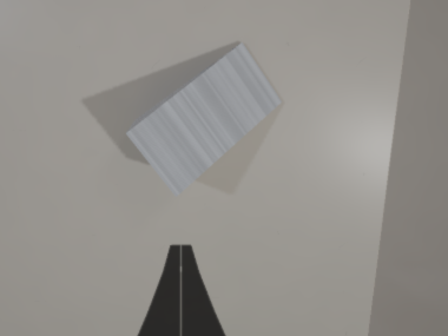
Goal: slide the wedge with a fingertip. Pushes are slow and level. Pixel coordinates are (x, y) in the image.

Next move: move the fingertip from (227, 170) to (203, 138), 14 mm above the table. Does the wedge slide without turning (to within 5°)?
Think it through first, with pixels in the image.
In the image, it goes mostly up.
The center of mass is at (193, 125).
The push's line passes through the center of mass.
Pushing up, through the center of mass, slides it with almost no turn.
Answer: Yes.
